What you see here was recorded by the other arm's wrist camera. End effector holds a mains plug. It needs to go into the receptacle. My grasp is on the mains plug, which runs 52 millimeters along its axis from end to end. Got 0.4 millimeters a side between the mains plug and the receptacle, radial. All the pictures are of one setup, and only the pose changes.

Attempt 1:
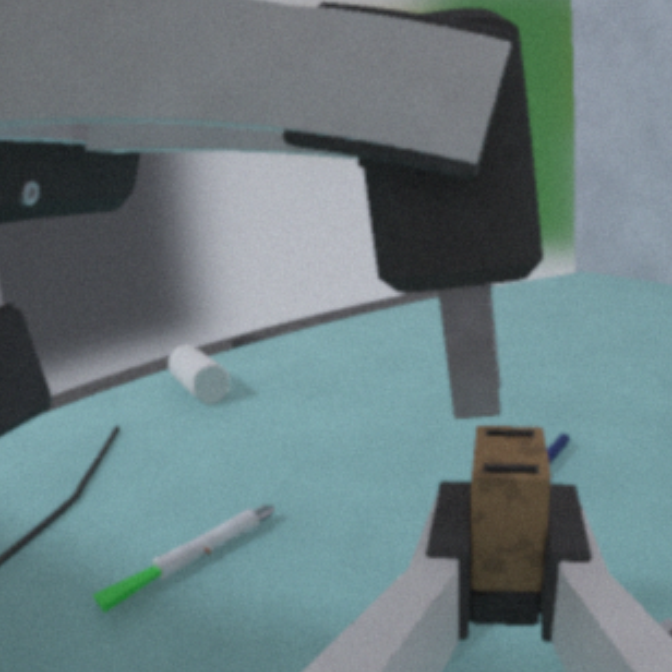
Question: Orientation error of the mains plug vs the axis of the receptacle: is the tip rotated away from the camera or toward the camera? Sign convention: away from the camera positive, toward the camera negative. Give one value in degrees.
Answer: -3
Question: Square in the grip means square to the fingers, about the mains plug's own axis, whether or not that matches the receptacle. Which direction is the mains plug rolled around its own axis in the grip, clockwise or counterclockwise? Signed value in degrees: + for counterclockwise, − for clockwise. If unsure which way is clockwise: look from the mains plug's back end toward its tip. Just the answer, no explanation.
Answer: 0
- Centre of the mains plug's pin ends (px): [479, 402]

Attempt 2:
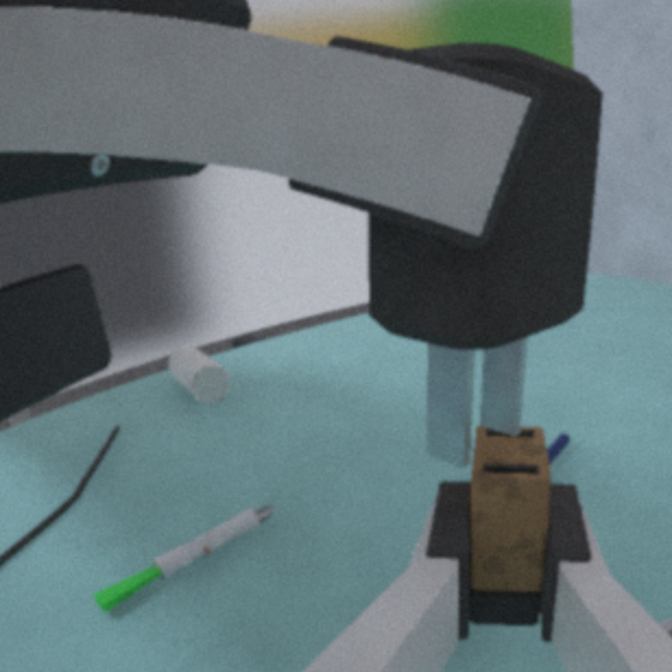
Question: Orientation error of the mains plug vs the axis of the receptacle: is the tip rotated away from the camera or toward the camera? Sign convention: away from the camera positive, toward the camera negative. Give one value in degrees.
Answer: 2
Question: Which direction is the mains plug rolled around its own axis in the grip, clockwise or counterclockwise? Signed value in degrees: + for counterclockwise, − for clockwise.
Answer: -21
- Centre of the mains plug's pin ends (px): [474, 445]
